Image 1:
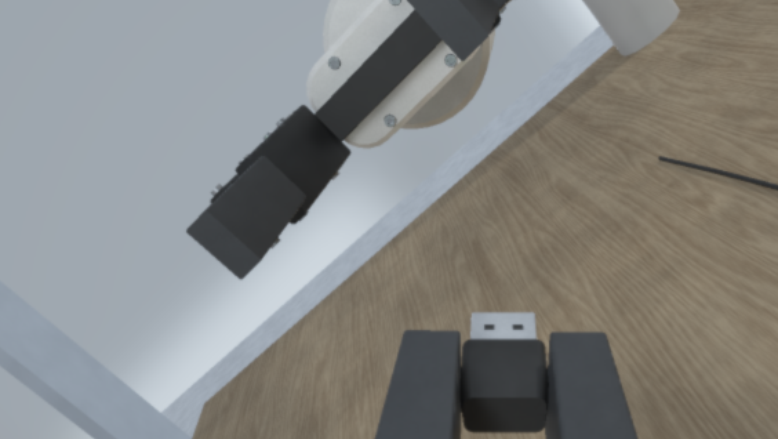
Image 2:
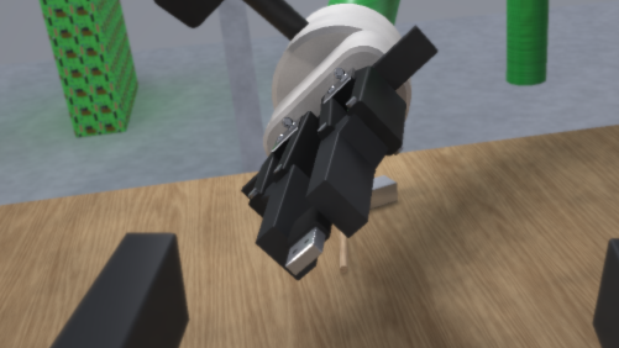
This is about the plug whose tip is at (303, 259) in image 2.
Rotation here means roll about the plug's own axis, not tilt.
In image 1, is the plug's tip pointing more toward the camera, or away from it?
away
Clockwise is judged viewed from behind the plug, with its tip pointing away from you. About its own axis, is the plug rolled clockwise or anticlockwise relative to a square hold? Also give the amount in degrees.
anticlockwise, 1°
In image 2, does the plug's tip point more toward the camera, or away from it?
toward
